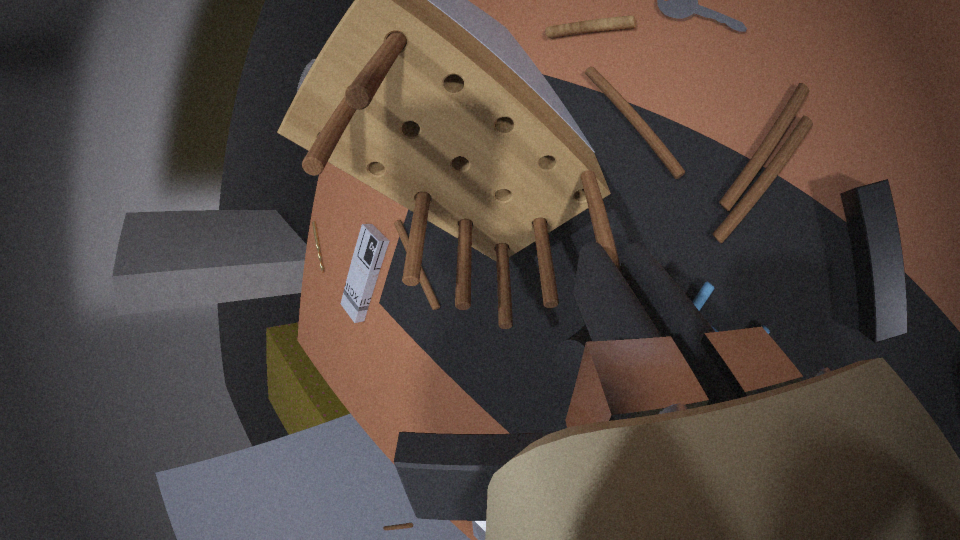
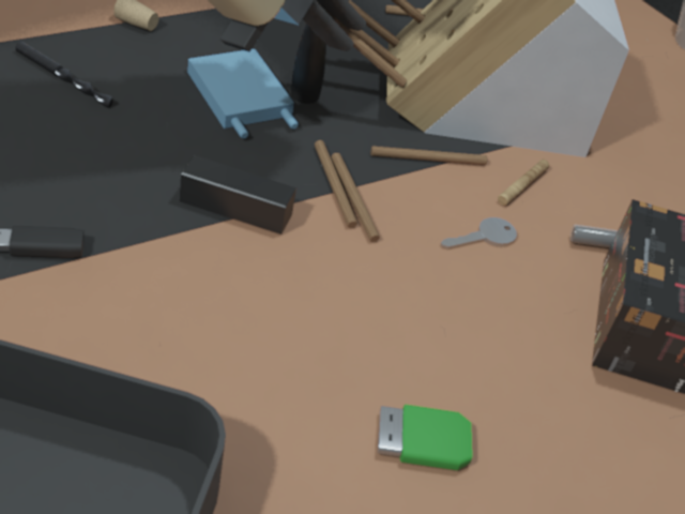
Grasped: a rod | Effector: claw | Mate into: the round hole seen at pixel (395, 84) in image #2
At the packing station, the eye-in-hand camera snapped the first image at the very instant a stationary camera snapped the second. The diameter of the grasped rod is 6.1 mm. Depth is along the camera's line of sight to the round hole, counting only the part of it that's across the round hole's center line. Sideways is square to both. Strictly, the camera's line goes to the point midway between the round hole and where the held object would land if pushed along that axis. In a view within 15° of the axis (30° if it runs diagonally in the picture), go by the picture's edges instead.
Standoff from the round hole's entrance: 0.7 mm
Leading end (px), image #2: (403, 83)
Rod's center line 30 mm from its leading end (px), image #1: (601, 227)
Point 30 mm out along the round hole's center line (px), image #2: (360, 57)
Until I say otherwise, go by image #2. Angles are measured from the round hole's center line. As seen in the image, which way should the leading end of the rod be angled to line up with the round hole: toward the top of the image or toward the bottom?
top
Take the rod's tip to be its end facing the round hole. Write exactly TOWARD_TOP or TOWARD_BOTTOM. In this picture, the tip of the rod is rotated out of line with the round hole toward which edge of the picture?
TOWARD_BOTTOM
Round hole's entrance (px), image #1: (581, 196)
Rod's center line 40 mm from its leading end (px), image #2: (357, 43)
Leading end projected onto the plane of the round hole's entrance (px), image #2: (404, 84)
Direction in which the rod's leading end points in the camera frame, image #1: [0.05, -0.79, 0.61]
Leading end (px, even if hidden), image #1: (587, 175)
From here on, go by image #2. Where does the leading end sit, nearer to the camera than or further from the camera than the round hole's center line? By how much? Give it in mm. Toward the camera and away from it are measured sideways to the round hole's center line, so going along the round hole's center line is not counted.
Nearer, 11.4 mm
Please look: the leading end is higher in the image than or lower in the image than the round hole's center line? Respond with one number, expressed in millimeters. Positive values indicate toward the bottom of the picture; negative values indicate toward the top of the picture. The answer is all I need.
-3.6
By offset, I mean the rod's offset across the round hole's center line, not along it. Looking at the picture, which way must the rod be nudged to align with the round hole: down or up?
Down
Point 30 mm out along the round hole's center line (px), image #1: (597, 248)
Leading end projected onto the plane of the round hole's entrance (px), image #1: (587, 174)
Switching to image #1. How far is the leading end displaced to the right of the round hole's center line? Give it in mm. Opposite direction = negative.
+5.1
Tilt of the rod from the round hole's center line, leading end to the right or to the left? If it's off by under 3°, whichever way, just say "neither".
neither
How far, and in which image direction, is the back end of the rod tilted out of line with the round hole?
2° to the left
